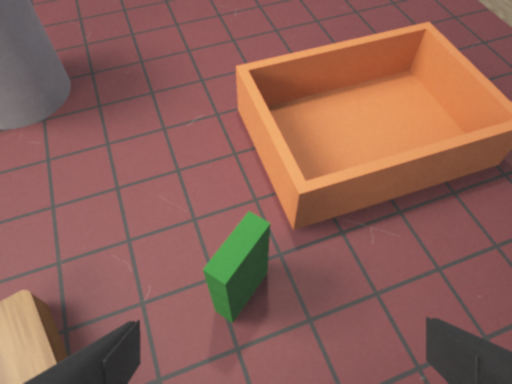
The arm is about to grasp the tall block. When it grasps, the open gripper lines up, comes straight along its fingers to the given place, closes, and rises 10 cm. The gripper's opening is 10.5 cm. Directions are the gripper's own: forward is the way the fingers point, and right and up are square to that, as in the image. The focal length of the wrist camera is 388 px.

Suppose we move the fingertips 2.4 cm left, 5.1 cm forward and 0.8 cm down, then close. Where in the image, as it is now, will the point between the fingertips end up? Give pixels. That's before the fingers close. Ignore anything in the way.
[227, 314]

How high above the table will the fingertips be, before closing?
5.1 cm

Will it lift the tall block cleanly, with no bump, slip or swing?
No

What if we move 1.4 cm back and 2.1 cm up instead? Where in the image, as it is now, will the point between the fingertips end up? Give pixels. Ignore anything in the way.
[285, 294]

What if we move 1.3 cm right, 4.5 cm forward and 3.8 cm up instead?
[302, 223]
